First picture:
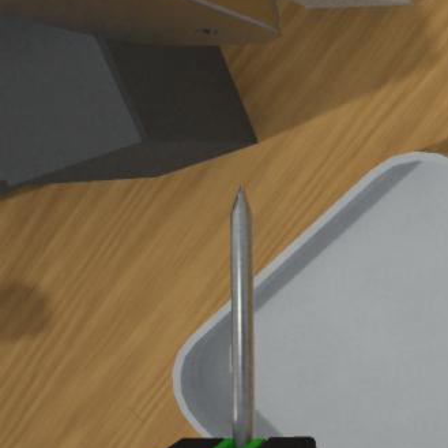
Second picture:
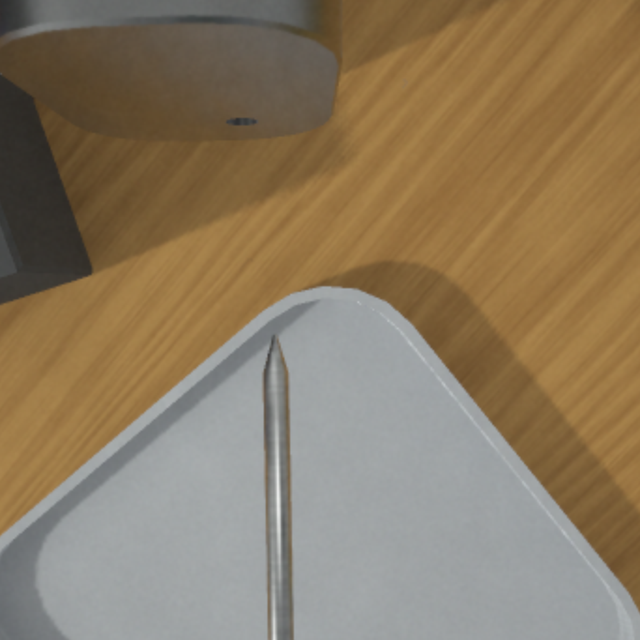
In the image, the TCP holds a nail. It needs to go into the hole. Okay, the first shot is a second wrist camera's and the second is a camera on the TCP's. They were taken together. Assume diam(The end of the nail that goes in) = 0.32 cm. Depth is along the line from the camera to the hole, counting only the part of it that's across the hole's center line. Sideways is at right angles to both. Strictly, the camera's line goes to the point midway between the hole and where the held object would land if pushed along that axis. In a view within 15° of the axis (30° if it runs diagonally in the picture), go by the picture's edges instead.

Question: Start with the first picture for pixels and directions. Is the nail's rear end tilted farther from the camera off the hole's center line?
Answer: No

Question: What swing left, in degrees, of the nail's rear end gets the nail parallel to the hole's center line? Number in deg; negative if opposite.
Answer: -6

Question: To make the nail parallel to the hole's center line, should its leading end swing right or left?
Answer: Left

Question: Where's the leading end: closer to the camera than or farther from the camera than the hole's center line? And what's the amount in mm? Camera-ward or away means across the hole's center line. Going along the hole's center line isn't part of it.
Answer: 3.8 mm closer

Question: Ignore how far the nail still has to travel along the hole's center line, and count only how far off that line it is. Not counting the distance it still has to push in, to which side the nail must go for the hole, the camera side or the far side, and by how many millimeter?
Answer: To the far side, 3.8 mm.

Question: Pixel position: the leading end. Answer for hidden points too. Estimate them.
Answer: (241, 186)

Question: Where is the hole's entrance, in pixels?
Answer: (208, 31)

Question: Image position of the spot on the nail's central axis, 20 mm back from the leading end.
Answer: (242, 306)

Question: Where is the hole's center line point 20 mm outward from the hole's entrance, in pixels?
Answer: (226, 155)

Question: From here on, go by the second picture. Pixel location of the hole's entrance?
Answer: (242, 121)

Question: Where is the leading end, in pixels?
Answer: (275, 334)

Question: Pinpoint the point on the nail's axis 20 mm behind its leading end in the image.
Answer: (278, 498)

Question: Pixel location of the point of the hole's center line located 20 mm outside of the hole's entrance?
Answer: (247, 292)

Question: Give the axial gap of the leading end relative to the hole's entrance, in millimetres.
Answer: 25.2

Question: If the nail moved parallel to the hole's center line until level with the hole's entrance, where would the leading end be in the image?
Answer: (269, 116)

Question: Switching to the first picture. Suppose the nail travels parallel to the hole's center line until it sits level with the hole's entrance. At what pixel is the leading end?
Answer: (218, 27)

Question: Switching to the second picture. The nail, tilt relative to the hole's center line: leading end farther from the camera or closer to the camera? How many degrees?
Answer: 11° farther

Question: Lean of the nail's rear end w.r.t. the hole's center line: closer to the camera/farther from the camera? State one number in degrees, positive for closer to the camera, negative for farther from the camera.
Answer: +11
